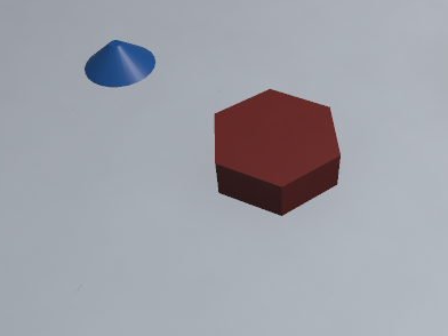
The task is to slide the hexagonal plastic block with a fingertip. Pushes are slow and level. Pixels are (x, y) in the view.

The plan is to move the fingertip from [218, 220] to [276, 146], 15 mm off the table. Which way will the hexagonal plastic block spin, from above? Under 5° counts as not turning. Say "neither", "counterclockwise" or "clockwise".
neither
